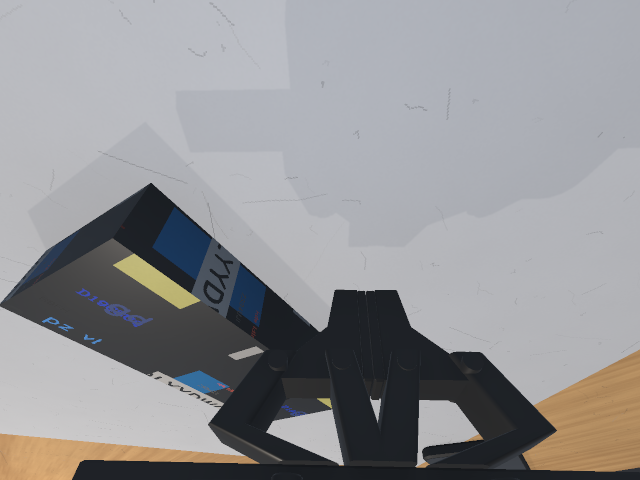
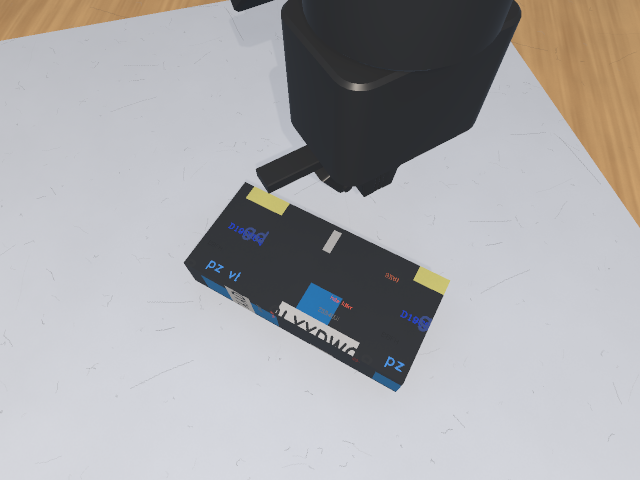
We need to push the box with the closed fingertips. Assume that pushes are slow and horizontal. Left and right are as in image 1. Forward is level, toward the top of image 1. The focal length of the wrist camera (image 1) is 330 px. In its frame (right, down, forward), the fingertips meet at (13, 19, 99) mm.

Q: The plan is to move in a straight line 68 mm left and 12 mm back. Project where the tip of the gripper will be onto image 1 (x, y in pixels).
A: (154, 320)

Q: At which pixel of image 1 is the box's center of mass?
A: (216, 337)

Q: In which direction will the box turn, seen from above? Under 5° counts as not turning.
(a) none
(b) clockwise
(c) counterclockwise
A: c
